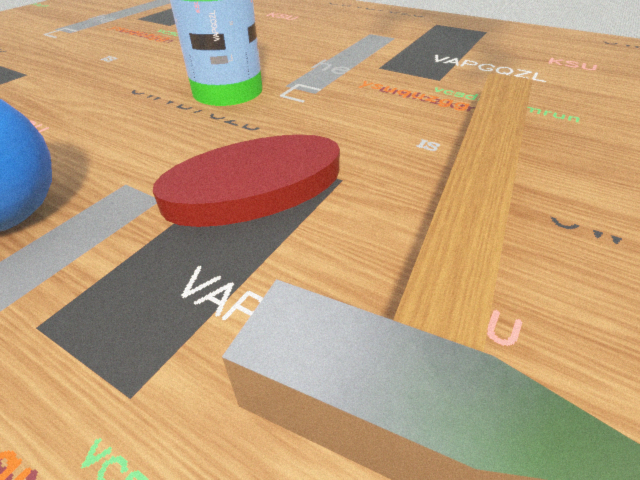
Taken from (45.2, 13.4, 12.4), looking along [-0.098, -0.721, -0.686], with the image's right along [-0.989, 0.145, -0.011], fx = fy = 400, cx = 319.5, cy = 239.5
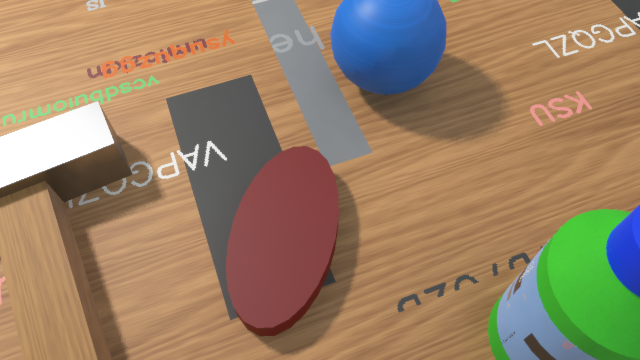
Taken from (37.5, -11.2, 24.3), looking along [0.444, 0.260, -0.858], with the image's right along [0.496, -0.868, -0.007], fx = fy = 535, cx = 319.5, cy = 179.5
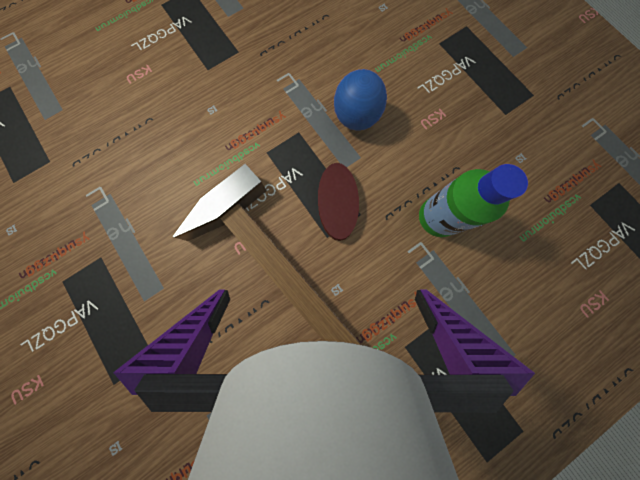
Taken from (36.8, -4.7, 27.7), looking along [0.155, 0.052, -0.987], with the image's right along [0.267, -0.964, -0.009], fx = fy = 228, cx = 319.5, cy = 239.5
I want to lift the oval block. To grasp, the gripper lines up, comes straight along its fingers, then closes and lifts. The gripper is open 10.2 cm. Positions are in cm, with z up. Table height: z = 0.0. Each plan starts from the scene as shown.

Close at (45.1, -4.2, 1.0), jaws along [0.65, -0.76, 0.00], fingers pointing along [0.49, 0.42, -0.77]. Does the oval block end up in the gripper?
Yes

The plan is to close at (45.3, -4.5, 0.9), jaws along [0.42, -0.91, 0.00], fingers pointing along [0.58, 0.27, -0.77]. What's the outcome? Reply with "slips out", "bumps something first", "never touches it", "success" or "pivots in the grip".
success

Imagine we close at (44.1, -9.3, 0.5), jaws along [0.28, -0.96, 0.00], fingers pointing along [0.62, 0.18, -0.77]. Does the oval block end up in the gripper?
No.

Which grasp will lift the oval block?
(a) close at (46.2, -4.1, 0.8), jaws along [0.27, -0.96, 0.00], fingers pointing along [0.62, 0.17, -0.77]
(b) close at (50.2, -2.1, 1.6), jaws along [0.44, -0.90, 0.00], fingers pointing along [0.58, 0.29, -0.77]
(a)

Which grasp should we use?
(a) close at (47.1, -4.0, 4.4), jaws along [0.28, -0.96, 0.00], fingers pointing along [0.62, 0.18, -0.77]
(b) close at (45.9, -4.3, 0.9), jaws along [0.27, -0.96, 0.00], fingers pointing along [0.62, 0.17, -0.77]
(b)

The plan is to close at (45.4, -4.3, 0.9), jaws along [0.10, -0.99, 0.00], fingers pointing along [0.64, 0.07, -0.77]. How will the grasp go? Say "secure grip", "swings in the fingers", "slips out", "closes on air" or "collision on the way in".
secure grip

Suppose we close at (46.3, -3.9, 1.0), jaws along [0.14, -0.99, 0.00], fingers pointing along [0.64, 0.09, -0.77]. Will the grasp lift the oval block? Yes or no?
Yes
